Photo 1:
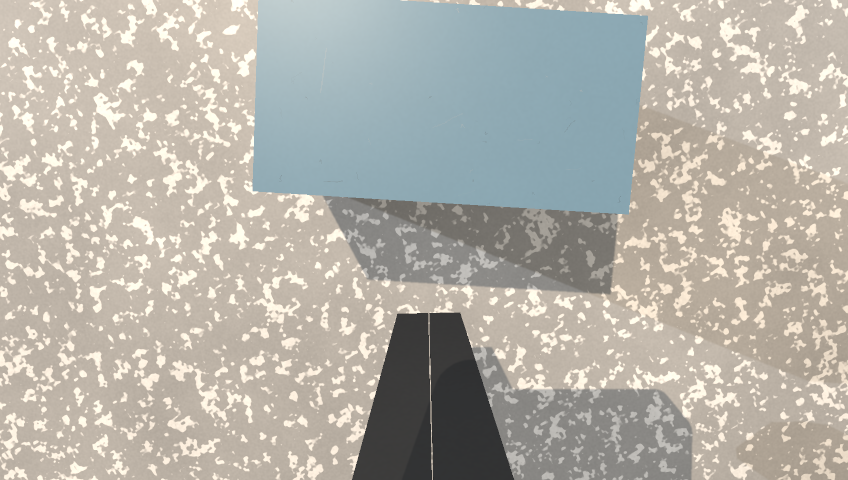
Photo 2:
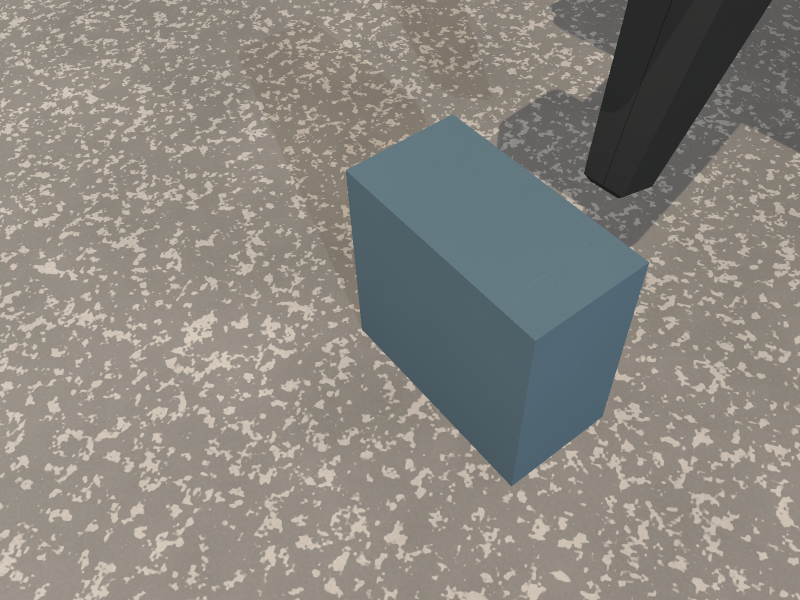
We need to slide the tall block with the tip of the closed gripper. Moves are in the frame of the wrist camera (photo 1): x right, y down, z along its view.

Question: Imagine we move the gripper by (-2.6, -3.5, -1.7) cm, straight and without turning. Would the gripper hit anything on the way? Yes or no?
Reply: Yes
